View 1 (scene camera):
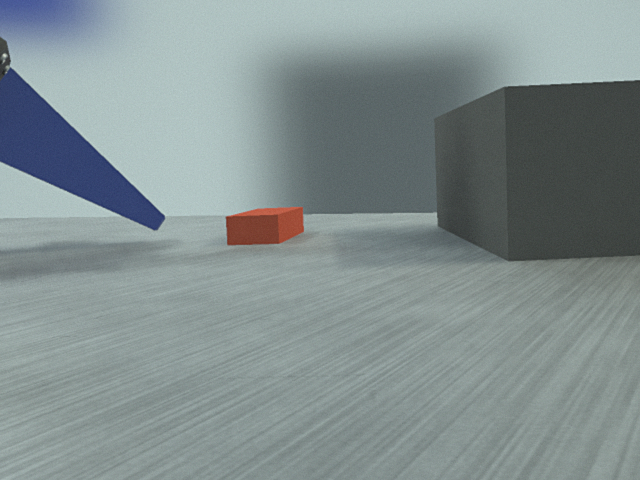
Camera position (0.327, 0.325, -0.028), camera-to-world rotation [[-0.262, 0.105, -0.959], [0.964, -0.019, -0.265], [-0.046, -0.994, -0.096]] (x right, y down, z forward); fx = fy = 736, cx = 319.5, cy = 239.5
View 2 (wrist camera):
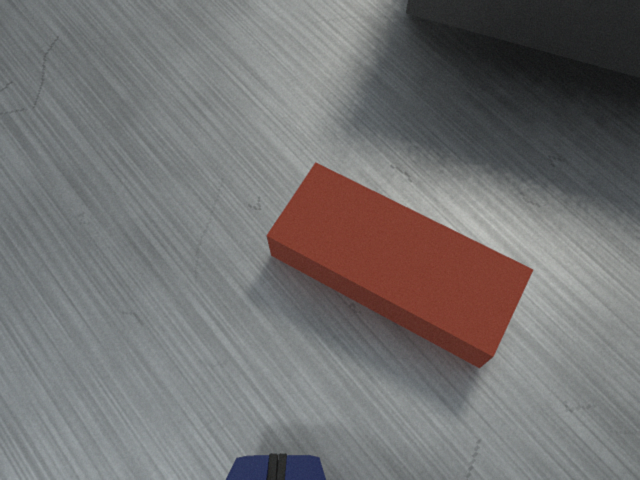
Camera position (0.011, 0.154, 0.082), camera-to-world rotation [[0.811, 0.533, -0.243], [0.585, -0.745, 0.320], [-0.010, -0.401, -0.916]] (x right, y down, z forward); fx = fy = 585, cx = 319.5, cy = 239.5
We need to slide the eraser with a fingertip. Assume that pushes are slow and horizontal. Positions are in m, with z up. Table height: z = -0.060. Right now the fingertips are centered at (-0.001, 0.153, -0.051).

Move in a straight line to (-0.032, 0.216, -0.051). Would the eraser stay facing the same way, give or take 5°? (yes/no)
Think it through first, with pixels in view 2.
The push goes from (279, 466) to (332, 180).
In view 2, it goes mostly up.
The center of mass is at (395, 262). Projected to the push's height, it's at (396, 258).
The push's line passes left of the center of mass.
Pushing up, left of the center of mass, turns it clockwise.
Answer: no

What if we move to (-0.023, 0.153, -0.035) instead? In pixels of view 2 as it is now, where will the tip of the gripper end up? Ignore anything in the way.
(181, 390)
